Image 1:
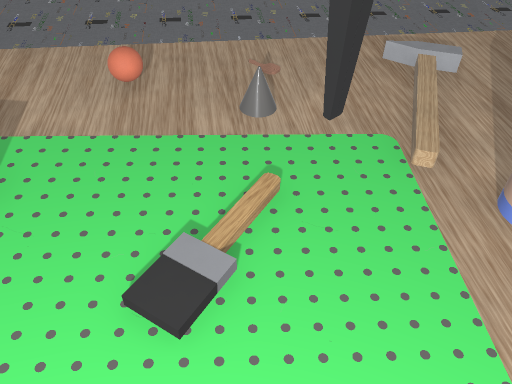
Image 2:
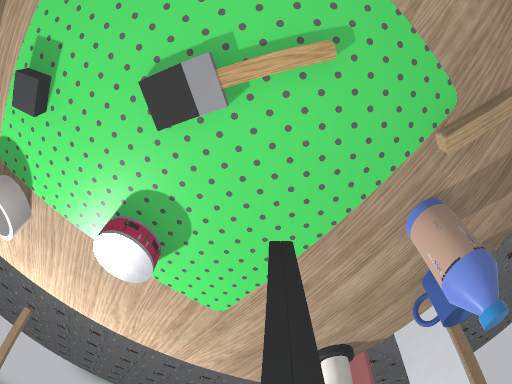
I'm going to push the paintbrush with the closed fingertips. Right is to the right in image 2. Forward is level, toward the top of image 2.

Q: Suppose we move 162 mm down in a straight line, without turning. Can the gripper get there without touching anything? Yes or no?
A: No
